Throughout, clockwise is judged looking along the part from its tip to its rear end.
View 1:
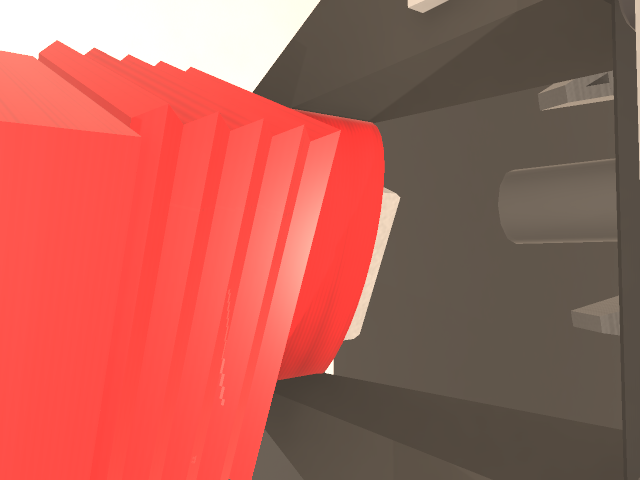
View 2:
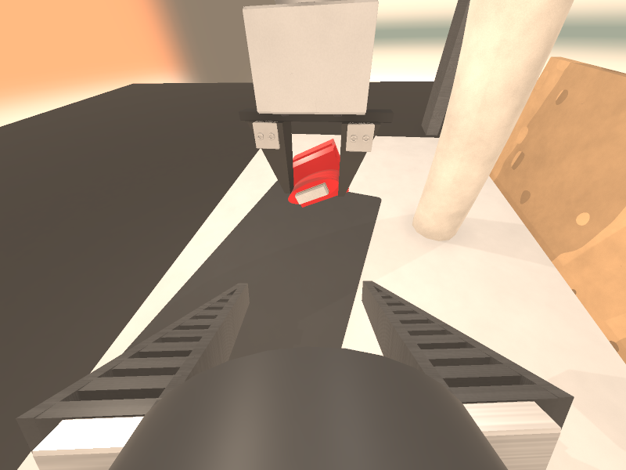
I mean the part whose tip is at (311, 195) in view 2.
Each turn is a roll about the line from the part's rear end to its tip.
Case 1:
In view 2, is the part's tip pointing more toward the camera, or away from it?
toward
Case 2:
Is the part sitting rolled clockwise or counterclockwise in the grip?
counterclockwise
